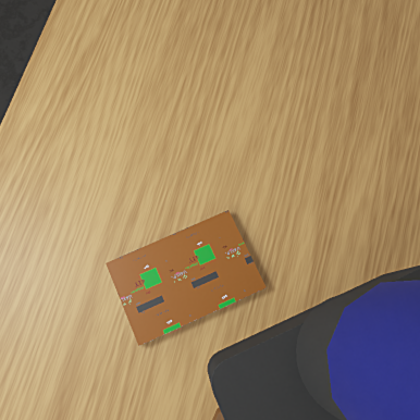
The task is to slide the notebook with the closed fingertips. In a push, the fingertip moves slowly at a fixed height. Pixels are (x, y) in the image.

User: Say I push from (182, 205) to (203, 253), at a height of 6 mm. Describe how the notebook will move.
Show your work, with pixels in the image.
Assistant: In the image, it goes mostly down.
The center of mass is at (185, 276).
The push's line passes right of the center of mass.
Pushing down, right of the center of mass, turns it clockwise.
Answer: It slides, and turns clockwise by about 15° (seen from above).
